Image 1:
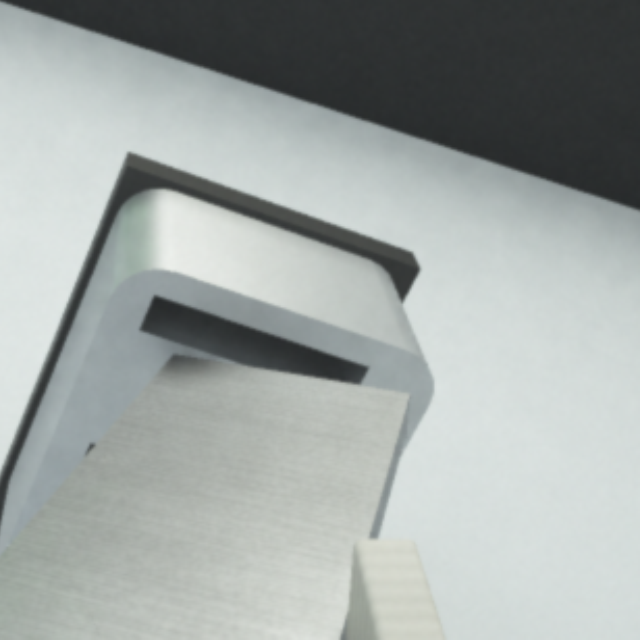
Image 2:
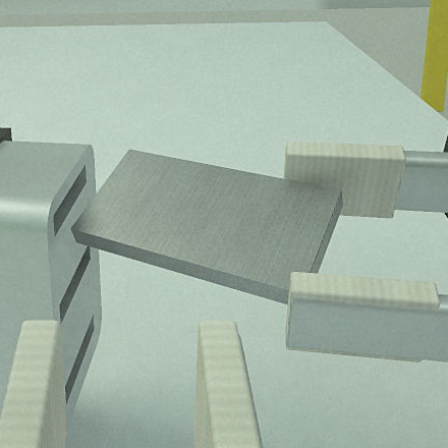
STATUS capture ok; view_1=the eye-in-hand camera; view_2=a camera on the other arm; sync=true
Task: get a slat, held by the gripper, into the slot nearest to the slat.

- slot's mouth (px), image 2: (71, 197)
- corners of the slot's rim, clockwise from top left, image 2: (85, 164), (86, 182), (54, 237), (53, 215)
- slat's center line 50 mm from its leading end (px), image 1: (189, 568)
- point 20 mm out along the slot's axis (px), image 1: (266, 420)
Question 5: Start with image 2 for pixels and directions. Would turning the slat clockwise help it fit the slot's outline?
Yes.
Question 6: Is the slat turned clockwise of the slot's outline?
No.
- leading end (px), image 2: (103, 193)
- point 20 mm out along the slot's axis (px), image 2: (130, 201)
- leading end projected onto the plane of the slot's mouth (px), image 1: (280, 357)
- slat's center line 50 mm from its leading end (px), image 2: (243, 227)
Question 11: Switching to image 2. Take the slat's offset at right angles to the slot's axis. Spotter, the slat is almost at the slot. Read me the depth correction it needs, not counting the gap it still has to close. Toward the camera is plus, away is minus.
+4 mm
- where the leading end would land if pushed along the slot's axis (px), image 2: (75, 191)
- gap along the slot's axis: 0.010 m
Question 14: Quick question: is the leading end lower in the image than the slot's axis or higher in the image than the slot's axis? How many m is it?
higher, 0.002 m
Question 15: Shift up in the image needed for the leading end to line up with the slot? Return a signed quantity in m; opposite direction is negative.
-0.002
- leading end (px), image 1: (286, 391)
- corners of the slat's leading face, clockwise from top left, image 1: (173, 353), (410, 393), (407, 432), (172, 390)
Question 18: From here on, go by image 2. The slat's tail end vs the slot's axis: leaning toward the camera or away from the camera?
toward
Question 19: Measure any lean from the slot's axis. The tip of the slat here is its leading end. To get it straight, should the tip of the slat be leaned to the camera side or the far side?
Lean it 20° to the camera side.
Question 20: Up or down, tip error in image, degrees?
Up 9°
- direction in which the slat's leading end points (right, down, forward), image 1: [0.33, -0.20, 0.92]
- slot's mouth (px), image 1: (255, 348)
